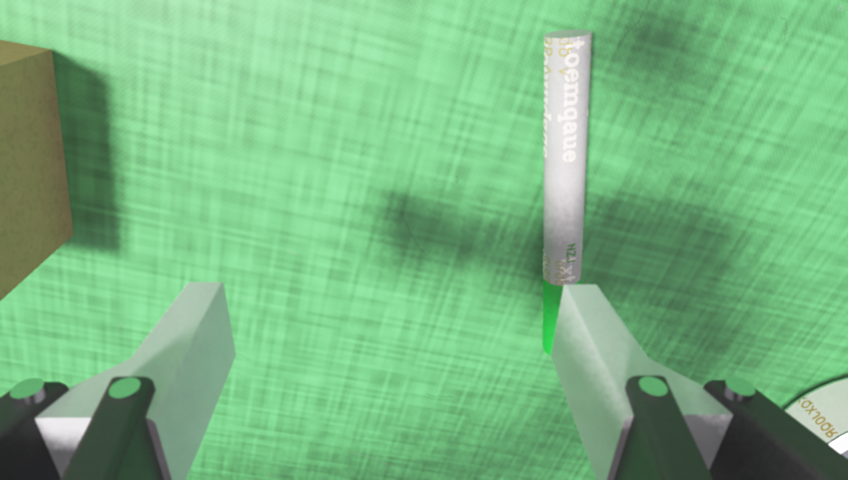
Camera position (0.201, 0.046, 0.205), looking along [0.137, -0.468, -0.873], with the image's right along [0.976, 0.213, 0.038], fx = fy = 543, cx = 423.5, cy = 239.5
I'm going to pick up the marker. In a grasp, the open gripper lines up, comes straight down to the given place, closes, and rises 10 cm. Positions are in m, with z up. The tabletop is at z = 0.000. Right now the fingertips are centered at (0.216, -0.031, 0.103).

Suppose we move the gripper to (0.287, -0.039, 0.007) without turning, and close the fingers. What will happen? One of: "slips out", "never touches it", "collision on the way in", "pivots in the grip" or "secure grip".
secure grip
